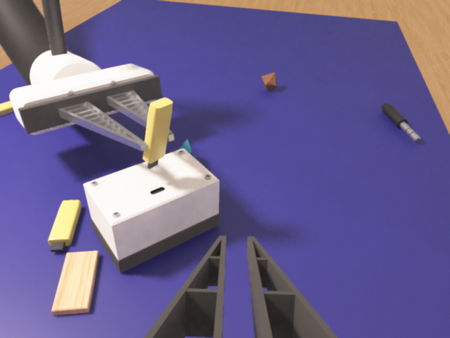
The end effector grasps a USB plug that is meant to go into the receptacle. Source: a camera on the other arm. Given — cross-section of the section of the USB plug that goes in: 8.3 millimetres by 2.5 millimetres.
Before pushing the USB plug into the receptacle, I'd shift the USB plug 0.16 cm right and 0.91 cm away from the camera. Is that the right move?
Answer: Not yet. That move goes the wrong way. Swing the USB plug's rear end 11° left and 4° away from the camera, pivoting on its bottom. Turn it 16° clockwise, as seen from its rear end. Move the USB plug 0.16 cm right and 0.91 cm toward the camera. Then push it straight in.
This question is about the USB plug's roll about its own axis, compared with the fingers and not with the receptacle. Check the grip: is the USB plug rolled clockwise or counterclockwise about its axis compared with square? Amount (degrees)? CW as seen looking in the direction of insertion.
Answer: Unclear from this view: somewhere between 11° counterclockwise and 40° counterclockwise. I'd look again from closer, or from another side.
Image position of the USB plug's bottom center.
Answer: [152, 166]
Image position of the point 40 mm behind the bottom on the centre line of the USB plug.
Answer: [160, 112]
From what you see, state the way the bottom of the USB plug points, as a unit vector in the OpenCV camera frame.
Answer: [-0.22, 0.76, 0.61]
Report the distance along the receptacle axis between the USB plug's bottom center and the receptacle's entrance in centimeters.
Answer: 1.27 cm
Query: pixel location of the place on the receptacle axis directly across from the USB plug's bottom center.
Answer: [156, 174]
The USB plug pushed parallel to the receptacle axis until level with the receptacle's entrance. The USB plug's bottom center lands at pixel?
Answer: [154, 181]
